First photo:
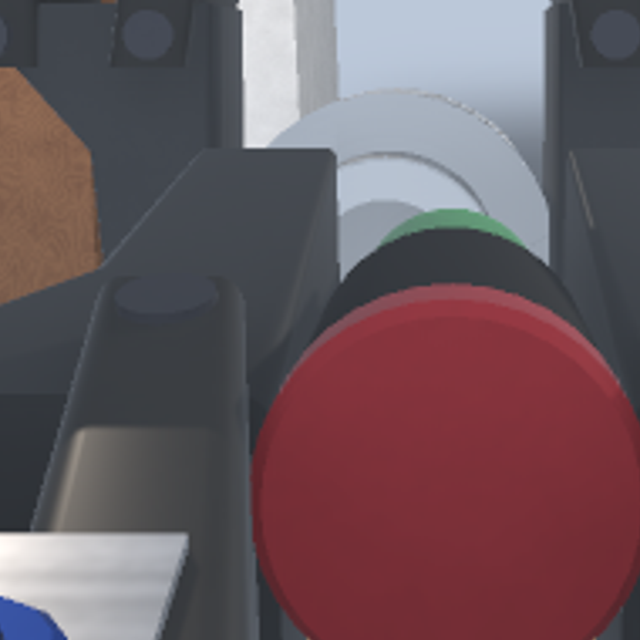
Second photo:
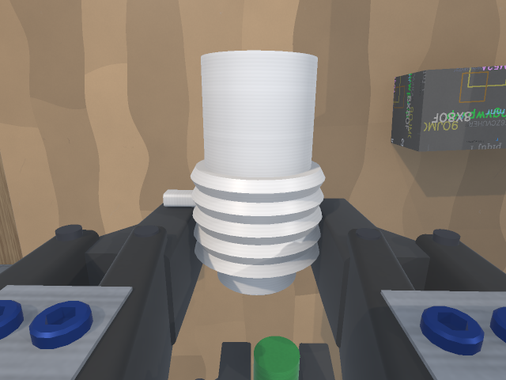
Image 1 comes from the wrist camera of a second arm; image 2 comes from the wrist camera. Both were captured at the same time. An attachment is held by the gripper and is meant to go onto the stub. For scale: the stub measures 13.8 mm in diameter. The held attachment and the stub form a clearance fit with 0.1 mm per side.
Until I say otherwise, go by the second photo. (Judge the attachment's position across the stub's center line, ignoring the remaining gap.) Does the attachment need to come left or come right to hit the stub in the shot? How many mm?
Right, 6 mm
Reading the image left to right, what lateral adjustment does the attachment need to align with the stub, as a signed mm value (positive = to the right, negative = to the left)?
+6 mm
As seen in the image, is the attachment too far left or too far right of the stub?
Too far left
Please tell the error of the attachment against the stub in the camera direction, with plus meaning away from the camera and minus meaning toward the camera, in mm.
+2 mm
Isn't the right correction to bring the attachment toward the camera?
Yes
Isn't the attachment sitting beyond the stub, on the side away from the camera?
Yes
